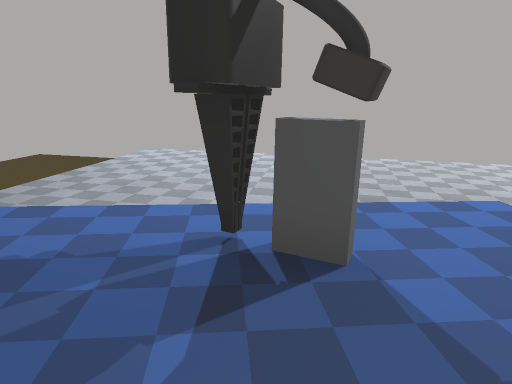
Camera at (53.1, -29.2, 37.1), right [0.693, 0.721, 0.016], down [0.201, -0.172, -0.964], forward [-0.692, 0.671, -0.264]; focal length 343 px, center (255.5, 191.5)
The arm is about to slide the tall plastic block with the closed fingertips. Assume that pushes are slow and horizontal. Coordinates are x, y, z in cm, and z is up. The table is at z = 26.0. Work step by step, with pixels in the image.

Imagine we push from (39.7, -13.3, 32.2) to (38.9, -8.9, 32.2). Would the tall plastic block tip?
Center of mass: (315, 189)
Path: (288, 181) to (321, 170)
The push is 6.2 cm up, and the edge of the base is 1.1 cm past the center of mass.
Tipping takes table friction over about 0.2, and most tables have more.
Answer: Yes.
